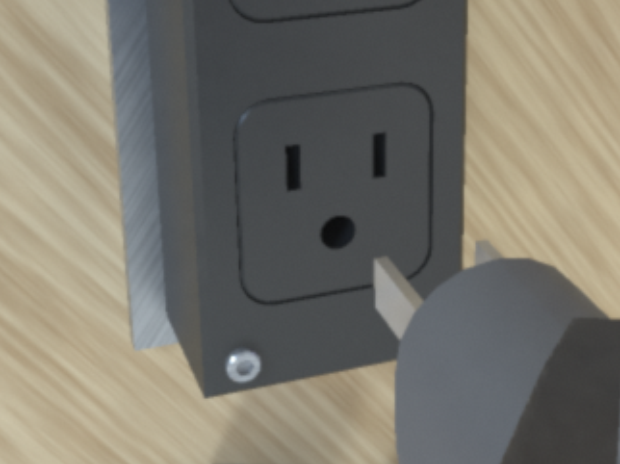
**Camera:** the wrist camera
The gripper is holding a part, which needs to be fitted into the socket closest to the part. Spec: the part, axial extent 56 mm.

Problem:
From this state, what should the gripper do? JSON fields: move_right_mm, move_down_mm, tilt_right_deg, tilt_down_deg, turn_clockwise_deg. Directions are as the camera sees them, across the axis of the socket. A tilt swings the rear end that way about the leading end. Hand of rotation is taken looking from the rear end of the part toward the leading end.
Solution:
{"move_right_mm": 0.0, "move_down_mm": 0.0, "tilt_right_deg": 0, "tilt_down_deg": 0, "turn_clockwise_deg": 0}
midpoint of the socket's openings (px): (337, 194)
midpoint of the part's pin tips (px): (429, 309)
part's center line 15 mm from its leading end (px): (479, 370)
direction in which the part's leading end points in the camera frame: [-0.38, -0.34, 0.86]
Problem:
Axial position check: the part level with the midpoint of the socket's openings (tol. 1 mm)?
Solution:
no
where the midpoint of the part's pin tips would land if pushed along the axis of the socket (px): (337, 195)
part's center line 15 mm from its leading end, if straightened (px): (479, 371)
